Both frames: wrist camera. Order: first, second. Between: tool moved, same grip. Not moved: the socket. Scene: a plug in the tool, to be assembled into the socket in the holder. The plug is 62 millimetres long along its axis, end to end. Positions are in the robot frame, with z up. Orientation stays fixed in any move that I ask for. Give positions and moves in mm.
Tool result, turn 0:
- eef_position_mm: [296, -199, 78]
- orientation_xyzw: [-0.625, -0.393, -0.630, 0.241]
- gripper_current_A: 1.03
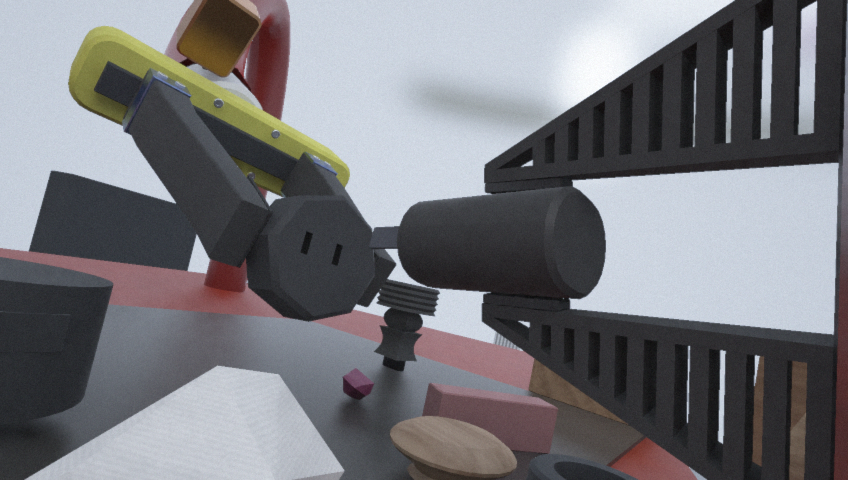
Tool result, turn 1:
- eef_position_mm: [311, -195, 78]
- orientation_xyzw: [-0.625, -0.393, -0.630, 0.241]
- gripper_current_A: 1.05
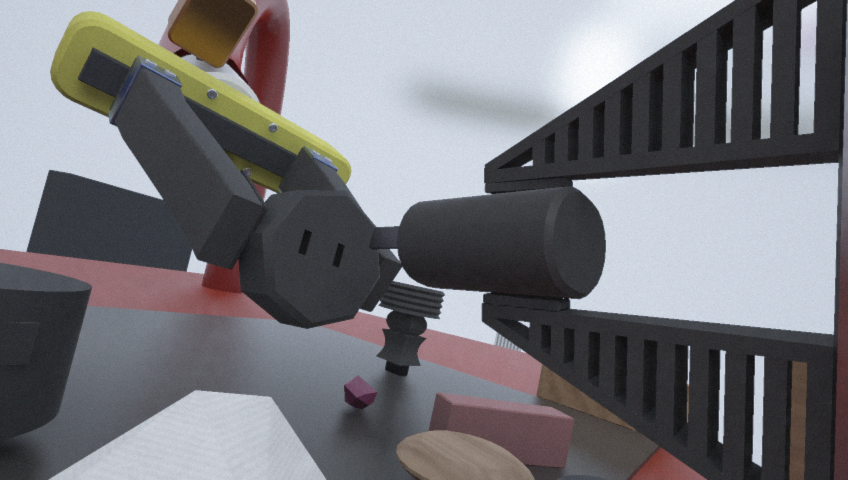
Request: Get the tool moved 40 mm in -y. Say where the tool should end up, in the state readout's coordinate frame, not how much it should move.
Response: [311, -235, 78]
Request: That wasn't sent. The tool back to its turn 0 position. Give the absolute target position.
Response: [296, -199, 78]
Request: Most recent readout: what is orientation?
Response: [-0.625, -0.393, -0.630, 0.241]
